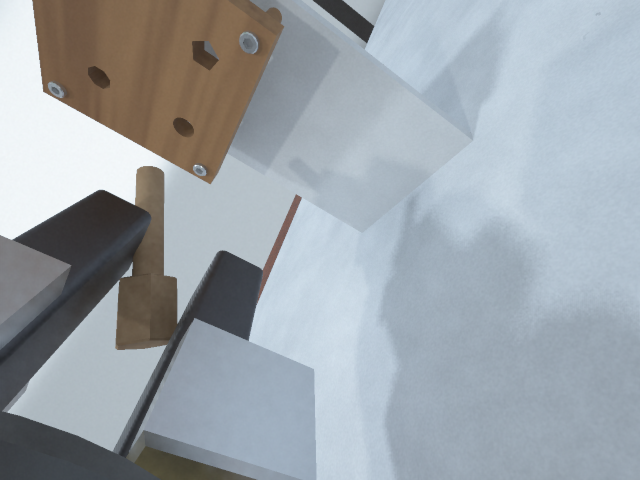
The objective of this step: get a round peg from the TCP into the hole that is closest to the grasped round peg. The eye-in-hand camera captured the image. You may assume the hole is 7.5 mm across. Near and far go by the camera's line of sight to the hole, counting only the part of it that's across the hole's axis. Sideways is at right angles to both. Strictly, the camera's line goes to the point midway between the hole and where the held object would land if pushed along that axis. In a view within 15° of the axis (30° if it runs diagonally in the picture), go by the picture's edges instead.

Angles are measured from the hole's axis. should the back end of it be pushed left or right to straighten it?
left

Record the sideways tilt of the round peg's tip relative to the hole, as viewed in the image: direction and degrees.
Left, 29°

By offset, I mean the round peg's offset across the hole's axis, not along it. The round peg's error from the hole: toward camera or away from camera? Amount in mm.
Toward camera, 3 mm.

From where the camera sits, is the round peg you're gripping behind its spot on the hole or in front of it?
In front

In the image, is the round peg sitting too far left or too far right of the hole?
Right

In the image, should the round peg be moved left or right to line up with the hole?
Left
